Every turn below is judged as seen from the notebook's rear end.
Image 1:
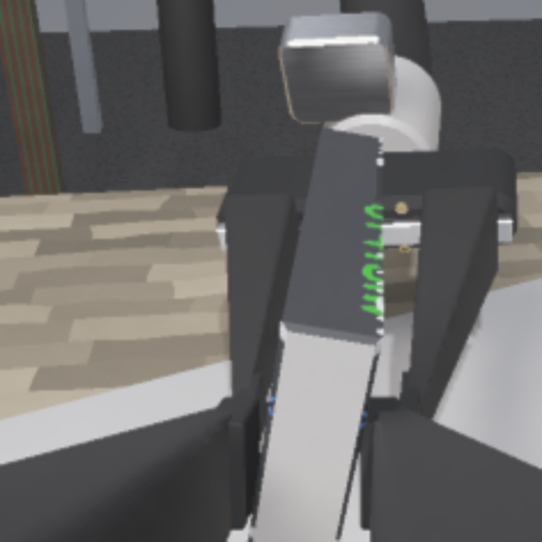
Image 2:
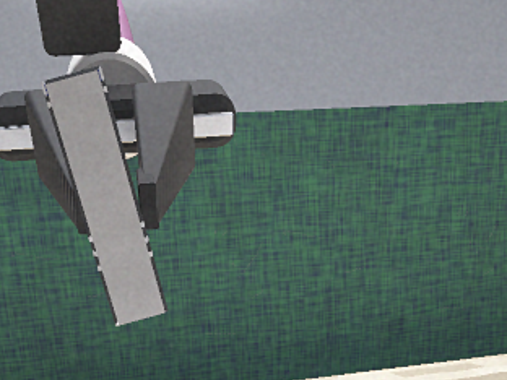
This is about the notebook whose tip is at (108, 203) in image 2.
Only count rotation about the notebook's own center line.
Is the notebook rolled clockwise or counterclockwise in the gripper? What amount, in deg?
Clockwise, 10.6°
